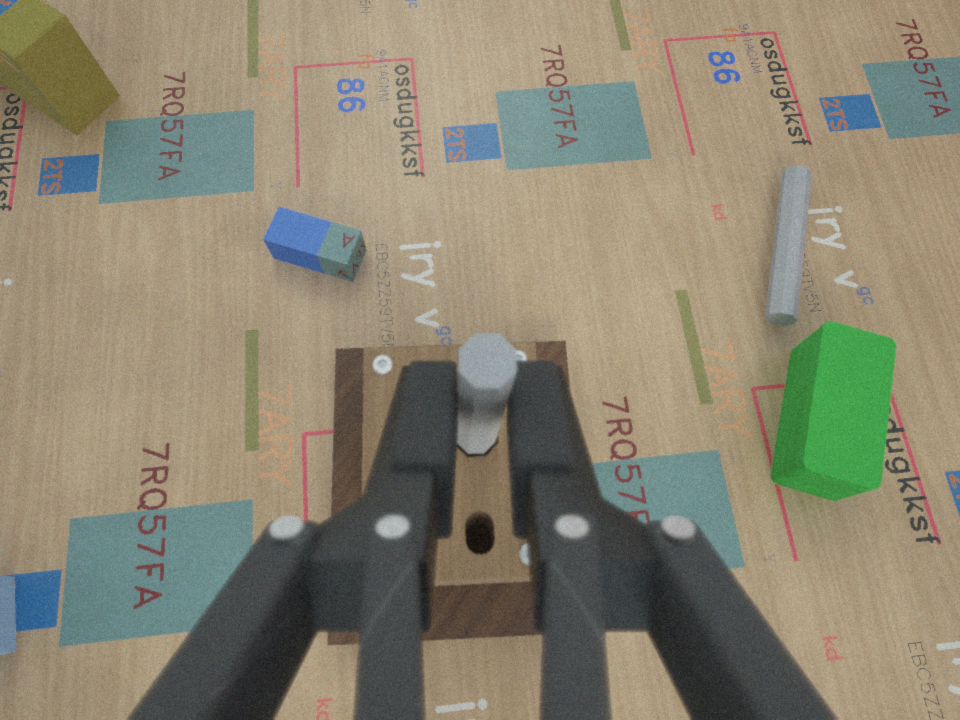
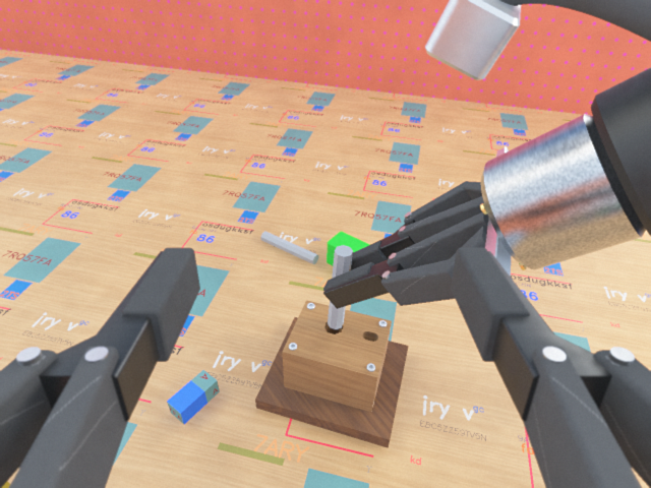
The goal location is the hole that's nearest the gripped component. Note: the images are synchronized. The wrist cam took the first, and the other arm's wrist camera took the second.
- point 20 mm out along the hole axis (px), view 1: [476, 415]
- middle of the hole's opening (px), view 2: [333, 326]
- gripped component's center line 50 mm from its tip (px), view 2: [341, 269]
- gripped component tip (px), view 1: [475, 434]

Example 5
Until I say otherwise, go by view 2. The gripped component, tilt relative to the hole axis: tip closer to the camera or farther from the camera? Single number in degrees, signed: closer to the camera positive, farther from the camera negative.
1

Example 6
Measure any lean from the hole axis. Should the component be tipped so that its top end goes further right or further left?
left
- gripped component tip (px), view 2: [335, 323]

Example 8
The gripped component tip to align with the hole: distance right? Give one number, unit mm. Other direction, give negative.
-0.9
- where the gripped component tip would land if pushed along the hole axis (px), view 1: [475, 438]
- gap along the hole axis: 4.3 mm
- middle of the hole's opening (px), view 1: [475, 434]
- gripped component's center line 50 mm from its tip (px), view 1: [483, 383]
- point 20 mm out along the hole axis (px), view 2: [335, 307]
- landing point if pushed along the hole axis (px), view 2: [335, 327]
